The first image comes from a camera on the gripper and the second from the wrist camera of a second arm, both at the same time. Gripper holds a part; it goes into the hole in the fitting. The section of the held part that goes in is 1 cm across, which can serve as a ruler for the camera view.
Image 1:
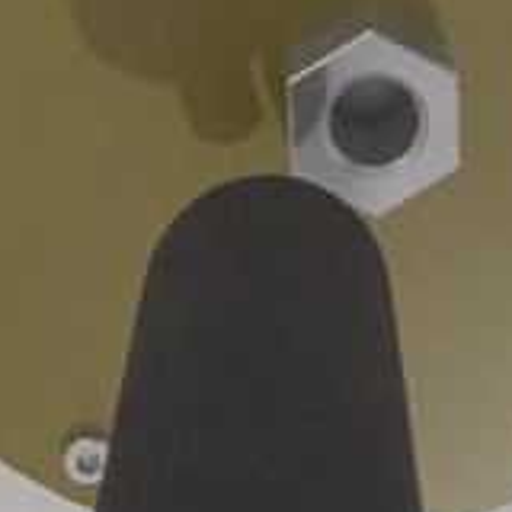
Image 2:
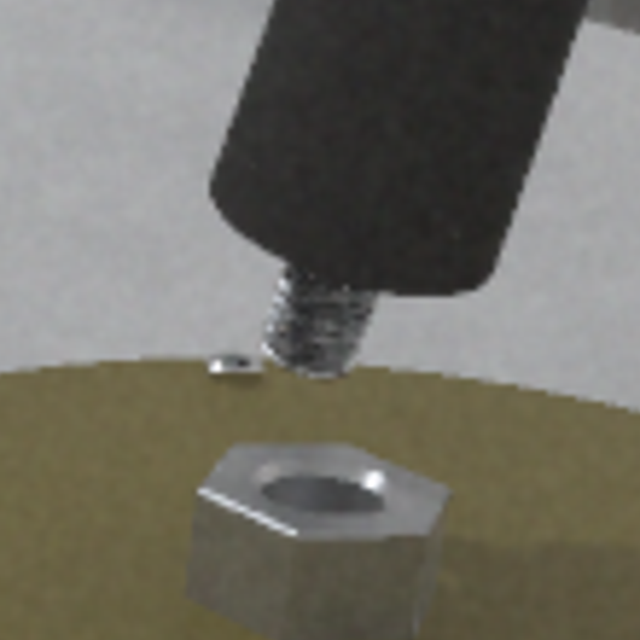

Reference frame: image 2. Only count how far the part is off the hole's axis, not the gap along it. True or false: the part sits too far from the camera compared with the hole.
True
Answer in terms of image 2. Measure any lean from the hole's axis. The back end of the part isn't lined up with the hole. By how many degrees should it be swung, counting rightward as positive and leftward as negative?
-10.7°
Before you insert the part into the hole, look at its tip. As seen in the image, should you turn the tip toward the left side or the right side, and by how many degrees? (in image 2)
The right side, 10.7 degrees
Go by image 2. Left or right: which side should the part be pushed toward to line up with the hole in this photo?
right
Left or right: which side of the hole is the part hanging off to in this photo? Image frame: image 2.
left
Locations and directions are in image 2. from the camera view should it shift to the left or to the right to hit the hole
to the right
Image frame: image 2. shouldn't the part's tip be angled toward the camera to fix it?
yes
